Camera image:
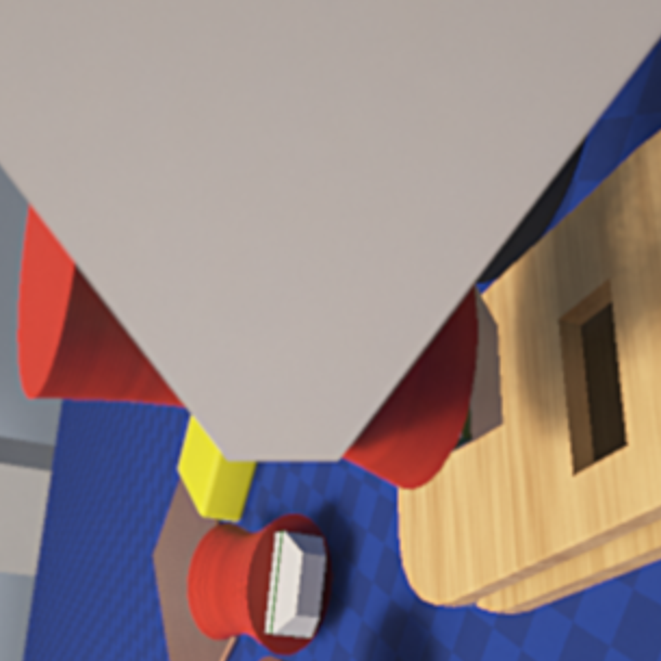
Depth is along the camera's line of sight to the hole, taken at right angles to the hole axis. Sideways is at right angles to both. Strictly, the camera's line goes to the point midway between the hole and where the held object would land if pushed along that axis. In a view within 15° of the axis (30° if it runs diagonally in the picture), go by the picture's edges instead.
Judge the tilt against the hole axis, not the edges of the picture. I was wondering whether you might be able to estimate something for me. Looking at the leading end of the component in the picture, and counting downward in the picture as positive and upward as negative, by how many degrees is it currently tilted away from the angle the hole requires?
+4°

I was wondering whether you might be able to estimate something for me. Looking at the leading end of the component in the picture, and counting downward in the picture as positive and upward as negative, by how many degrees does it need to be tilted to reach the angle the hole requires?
-4°

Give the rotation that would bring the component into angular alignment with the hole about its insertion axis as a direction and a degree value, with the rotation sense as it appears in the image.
anticlockwise 2 deg

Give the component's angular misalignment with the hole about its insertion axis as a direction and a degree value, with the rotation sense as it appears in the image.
clockwise 2 deg

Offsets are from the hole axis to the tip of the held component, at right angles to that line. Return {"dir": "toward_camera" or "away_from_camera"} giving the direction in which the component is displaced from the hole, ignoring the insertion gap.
{"dir": "away_from_camera"}

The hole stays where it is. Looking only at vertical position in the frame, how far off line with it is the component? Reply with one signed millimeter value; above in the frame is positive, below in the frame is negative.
-4.1 mm

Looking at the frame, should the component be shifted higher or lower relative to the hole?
Higher

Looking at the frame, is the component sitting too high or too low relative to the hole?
Too low

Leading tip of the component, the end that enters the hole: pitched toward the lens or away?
Away

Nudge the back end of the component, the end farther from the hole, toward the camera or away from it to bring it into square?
Away from it
